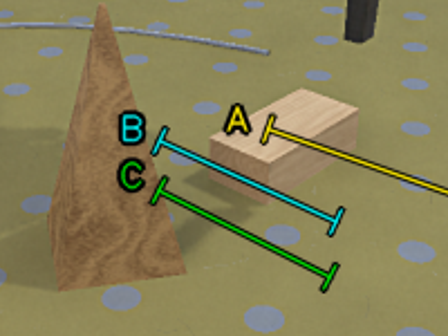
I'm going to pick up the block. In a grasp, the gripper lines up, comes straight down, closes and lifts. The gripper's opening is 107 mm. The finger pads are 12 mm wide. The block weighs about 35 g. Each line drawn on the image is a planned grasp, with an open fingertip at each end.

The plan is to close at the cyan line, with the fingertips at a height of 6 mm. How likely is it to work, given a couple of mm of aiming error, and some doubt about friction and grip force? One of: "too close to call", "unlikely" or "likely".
likely
